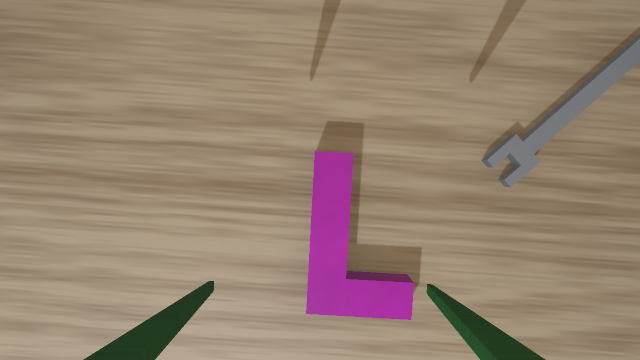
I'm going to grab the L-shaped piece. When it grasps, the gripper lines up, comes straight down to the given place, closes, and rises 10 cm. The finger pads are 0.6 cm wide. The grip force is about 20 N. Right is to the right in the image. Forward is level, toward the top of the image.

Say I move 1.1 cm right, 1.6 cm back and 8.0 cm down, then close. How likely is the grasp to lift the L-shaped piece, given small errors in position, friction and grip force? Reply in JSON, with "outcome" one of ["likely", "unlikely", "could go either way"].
{"outcome": "likely"}

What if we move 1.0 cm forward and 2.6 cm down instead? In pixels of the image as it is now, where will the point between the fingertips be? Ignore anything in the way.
(320, 251)

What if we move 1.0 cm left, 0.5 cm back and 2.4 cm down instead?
(304, 277)

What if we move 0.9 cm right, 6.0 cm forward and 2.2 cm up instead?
(340, 170)

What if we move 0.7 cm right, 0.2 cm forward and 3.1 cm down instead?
(331, 262)

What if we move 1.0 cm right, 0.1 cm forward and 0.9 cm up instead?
(341, 293)

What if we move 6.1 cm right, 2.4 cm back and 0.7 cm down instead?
(432, 324)

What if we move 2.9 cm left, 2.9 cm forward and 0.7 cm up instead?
(259, 233)
